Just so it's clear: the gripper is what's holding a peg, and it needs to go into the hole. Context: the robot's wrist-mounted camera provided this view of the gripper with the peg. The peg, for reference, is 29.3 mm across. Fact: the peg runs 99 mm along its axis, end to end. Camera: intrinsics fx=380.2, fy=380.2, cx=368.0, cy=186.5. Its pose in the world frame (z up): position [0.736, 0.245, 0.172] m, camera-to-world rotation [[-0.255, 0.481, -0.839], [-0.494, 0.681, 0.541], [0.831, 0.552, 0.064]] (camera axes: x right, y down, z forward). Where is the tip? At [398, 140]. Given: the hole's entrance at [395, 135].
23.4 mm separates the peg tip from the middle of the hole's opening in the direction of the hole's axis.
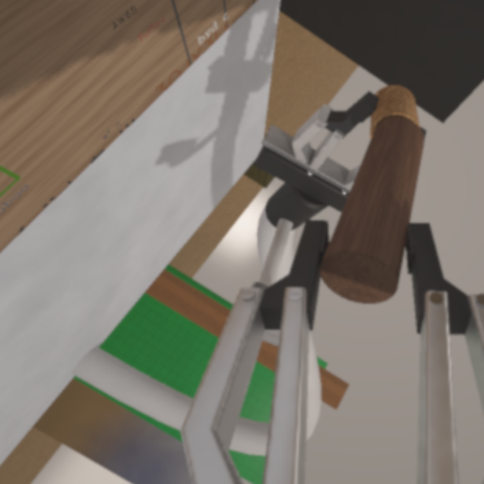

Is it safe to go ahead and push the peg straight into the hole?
Not yet. Swing the peg's rear end 11° right, pivoting on its tip. Shift the peg 1.6 mm left and 10.8 mm away from the camera. Then guide it straight in.
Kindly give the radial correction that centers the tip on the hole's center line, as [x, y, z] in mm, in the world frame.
[-1.4, 9.6, 4.9]
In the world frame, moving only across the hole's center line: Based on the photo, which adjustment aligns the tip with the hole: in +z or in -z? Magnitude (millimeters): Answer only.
+z, 4.9 mm
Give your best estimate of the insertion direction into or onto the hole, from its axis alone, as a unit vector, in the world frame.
[-0.96, 0.00, -0.27]
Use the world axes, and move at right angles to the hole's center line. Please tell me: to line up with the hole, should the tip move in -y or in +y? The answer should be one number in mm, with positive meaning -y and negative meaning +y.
-9.6
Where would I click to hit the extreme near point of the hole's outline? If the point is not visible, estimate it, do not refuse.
[393, 114]
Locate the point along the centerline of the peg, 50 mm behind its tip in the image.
[382, 194]
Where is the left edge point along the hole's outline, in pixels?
[372, 138]
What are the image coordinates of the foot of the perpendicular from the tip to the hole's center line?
[396, 156]
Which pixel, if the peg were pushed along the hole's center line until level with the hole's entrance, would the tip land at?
[396, 120]
